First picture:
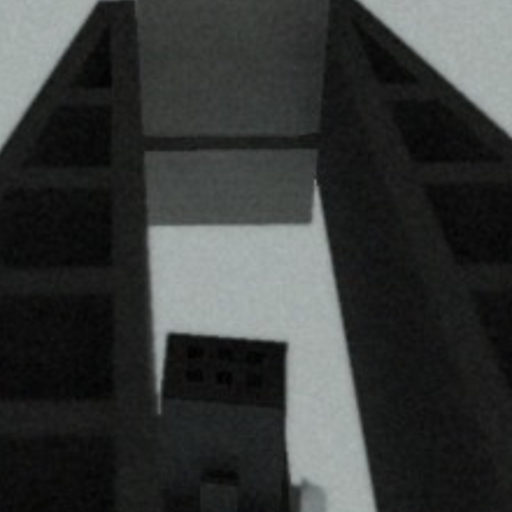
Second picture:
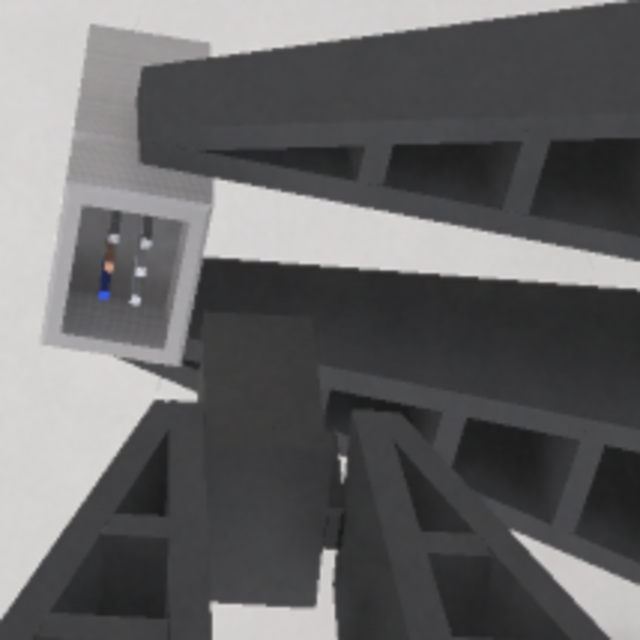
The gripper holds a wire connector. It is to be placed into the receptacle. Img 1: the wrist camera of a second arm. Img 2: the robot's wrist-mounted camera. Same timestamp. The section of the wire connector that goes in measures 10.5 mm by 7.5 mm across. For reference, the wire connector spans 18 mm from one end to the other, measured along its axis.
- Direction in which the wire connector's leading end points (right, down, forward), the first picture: [-0.03, -0.85, -0.52]
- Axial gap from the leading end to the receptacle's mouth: 11.7 mm
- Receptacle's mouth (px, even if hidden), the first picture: (220, 185)
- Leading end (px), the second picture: (252, 377)
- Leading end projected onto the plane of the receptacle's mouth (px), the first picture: (228, 263)

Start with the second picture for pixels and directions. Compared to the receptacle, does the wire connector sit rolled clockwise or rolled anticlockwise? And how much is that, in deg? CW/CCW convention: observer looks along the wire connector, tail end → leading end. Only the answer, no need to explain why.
Anticlockwise, 7 degrees

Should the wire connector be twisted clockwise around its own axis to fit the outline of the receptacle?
Yes
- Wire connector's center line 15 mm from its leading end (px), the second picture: (258, 498)
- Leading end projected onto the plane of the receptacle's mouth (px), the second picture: (247, 298)
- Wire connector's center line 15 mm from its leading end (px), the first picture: (220, 484)

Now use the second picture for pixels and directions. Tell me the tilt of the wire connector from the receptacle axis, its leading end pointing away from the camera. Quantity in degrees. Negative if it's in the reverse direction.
0
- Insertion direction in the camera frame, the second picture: [0.08, -0.48, 0.87]
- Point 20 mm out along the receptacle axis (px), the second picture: (113, 418)

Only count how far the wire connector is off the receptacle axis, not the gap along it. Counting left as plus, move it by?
9.5 mm

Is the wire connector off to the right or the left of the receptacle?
It's off to the right.
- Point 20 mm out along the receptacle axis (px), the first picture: (214, 351)
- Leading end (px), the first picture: (225, 366)
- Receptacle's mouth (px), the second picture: (124, 278)

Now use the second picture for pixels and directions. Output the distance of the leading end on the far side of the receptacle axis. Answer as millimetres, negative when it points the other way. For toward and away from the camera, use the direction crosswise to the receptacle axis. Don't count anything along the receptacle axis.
1.6

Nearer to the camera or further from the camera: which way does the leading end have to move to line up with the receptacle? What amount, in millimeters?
Nearer, 1.6 mm
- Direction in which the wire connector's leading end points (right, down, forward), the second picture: [0.08, -0.48, 0.87]
